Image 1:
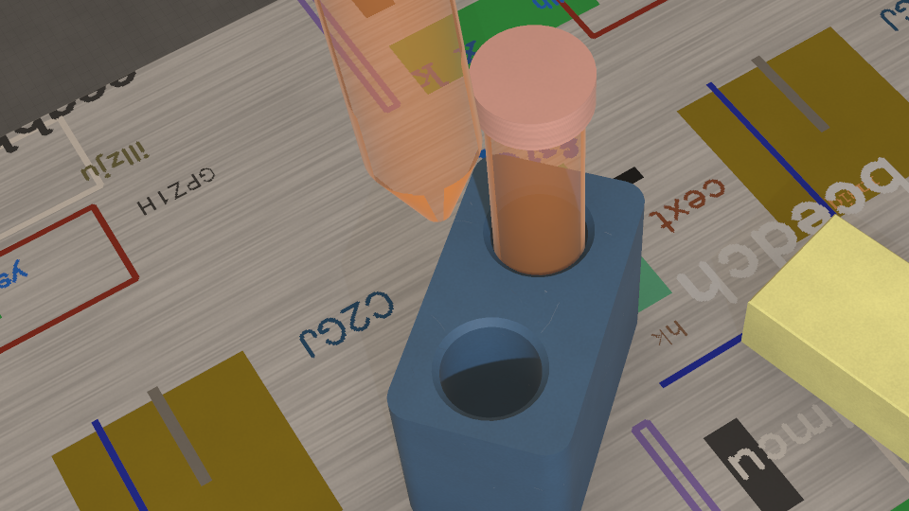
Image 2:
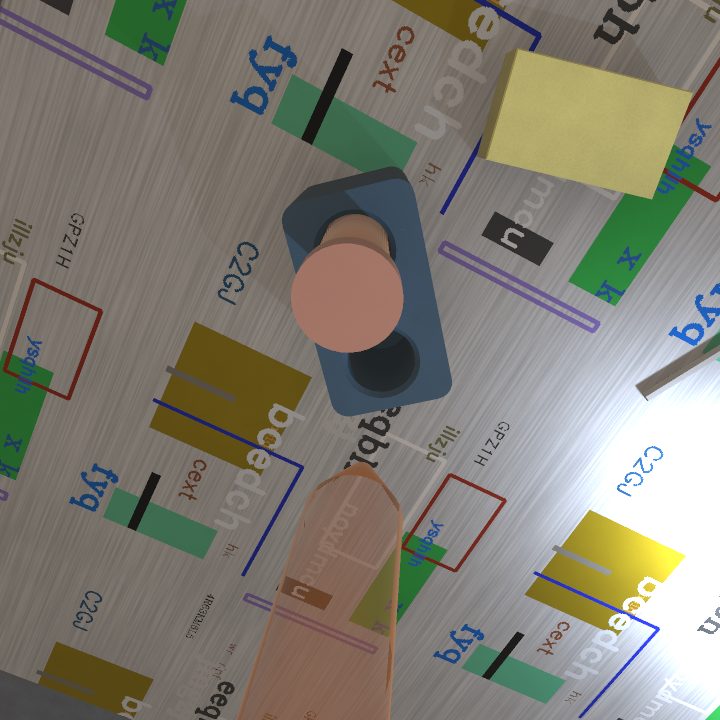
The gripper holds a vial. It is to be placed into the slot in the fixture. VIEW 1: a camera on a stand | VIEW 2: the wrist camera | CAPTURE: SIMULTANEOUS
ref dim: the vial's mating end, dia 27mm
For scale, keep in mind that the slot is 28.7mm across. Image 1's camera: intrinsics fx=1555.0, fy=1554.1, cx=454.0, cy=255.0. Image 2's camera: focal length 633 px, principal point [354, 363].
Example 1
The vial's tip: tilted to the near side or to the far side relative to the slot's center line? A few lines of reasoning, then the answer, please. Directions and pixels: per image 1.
Tip at [438, 210]
50 mm back along its center line: [402, 68]
If it were straight, that would be at [419, 73]
The difference has a component of 7.6 px to the far side
At about 3.71 px/mm, that's 7.6 / 3.71 = 2.0 mm
Its tail end leans asin(2.0 / 50) = 2° that way, so its tip points to the near side
Answer: near side
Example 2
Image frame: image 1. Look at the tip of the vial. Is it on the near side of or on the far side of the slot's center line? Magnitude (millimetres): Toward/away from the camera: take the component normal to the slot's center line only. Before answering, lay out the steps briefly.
Image 1: tip at [438, 210], slot at [490, 368]
Image 2: tip at [361, 471], slot at [381, 362]
Let g be the gap along the axis, d the offset away from image 1's camera, and s the offset to the right in image 1
s ≈ -8.5 mm
In image 1 it looks 37.8 mm out along the axis: 0.48 g + 0.87 d + 0.02 s = 37.8
In image 2 it looks 33.2 mm out along the axis: 0.36 g - 0.77 d - 0.53 s = 33.2
Solving: g = 79.4 mm, d = -0.2 mm
Answer: near side, 0.2 mm
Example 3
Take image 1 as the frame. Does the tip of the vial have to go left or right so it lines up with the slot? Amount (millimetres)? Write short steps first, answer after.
Tip at [438, 210], slot at [490, 368]
Gap along the axis ≈ 79.3 mm
Pushed straight in, it lands at [460, 373]
Its miss has a component of 30.6 px left
Scale that way ≈ 3.62 px/mm
Offset = 30.6 / 3.62 = 8.5 mm
Answer: right, 8.5 mm
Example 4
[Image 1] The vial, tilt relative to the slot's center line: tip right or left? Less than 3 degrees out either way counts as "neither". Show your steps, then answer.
Tip at [438, 210]
50 mm back along its center line: [402, 68]
If it were straight, that would be at [419, 73]
The difference has a component of 16.5 px left
At about 4.82 px/mm, that's 16.5 / 4.82 = 3.4 mm
Its tail end leans asin(3.4 / 50) = 4° that way, so its tip points right
Answer: right
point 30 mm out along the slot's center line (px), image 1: [484, 312]
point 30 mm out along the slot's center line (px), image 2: [381, 390]
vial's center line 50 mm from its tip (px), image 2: [340, 583]
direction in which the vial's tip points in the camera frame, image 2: [0.11, -0.36, 0.92]
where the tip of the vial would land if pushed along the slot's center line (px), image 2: [365, 374]
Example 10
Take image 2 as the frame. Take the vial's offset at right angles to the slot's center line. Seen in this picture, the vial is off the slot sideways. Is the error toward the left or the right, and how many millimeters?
Toward the left, 6.5 mm
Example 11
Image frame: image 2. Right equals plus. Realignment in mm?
6.5 mm
